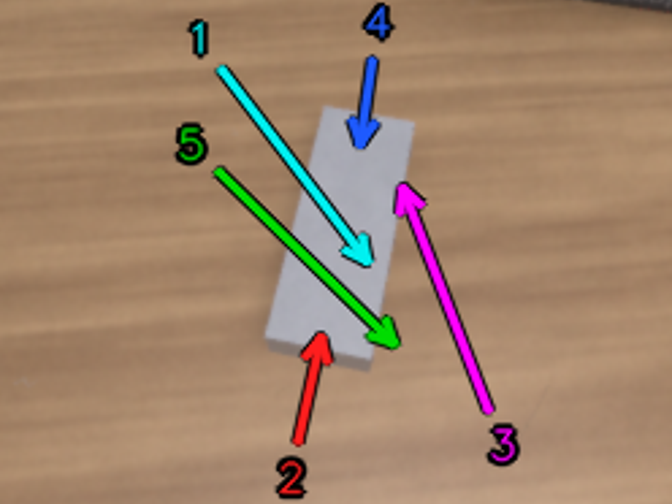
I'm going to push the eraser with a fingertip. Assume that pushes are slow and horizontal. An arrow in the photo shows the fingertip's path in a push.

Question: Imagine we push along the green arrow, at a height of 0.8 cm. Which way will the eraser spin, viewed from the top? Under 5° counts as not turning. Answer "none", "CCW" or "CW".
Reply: CCW
